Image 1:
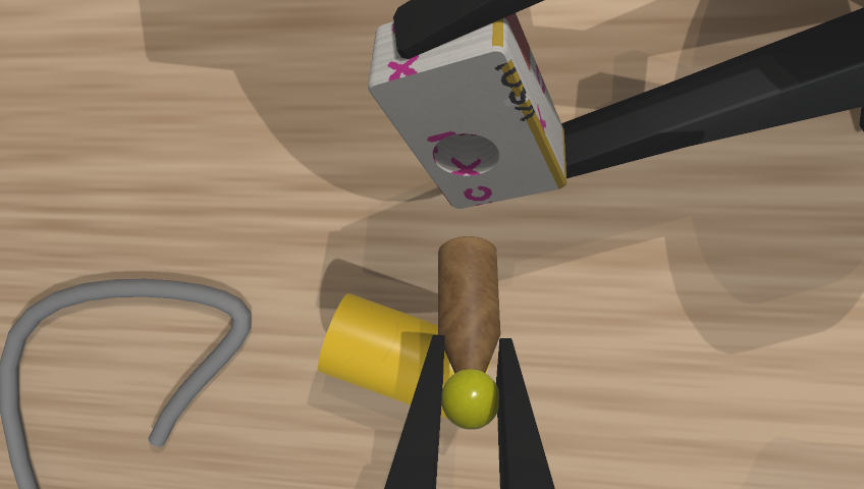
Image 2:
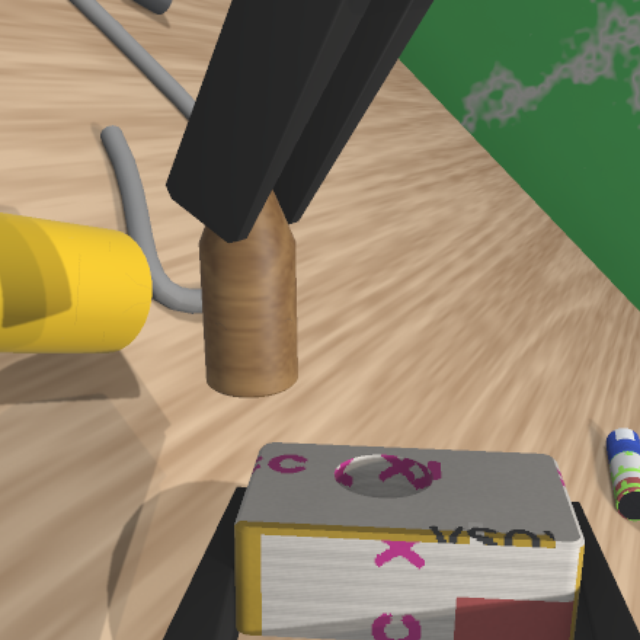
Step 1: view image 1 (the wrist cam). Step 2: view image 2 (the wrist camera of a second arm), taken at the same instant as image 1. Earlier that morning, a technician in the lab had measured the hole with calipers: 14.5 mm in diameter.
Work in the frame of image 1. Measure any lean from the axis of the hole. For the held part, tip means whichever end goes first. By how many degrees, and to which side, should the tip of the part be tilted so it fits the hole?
3° to the right
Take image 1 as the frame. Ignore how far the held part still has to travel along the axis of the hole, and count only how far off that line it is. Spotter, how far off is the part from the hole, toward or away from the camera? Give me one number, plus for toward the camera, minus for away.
-21.5 mm
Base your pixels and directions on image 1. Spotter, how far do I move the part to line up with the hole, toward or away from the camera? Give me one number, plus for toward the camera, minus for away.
+21.5 mm
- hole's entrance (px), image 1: (465, 155)
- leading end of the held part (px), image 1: (467, 250)
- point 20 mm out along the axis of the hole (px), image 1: (462, 233)
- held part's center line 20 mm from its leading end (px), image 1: (469, 328)
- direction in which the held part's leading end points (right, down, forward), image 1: [0.01, -0.86, 0.52]
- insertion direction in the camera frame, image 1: [0.06, -0.86, 0.51]
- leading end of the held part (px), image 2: (252, 380)
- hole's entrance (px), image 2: (383, 475)
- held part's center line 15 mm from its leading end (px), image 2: (248, 285)
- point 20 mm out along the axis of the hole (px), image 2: (388, 345)
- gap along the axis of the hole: 11.2 mm
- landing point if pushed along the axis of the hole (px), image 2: (252, 449)
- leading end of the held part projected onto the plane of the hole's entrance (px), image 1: (468, 211)
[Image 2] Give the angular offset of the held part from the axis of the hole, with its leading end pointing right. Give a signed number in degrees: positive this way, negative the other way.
+1
